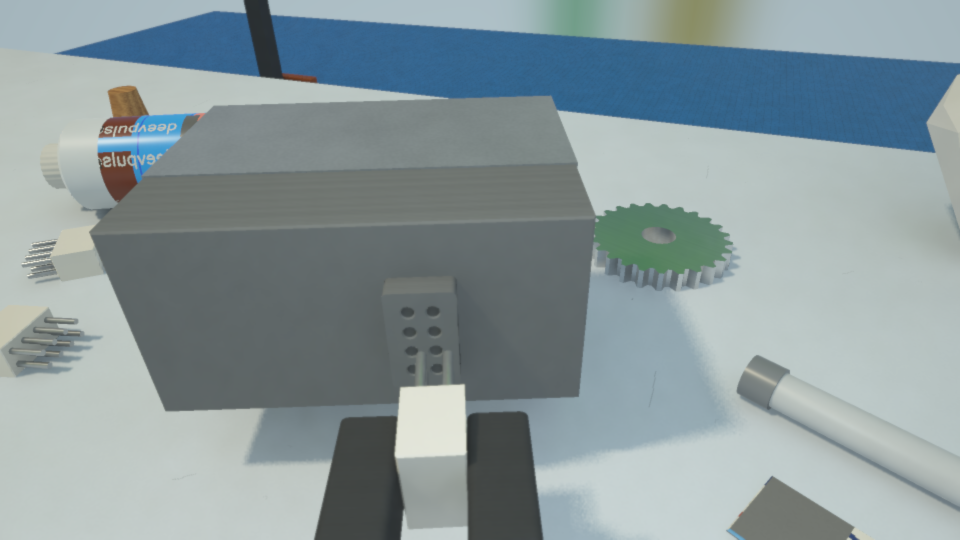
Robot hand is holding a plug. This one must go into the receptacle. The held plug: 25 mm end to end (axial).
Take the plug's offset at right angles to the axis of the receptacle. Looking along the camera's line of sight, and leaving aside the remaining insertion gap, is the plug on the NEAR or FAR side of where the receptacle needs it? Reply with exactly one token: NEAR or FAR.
FAR
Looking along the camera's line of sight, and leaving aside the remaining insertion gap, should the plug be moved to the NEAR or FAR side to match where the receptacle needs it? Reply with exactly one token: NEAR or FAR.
NEAR
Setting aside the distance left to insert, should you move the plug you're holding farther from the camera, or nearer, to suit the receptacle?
Nearer
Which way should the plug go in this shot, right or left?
It should go left.
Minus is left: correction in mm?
-3.4 mm
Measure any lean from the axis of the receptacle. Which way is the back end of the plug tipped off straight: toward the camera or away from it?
The back end is tipped away from the camera.
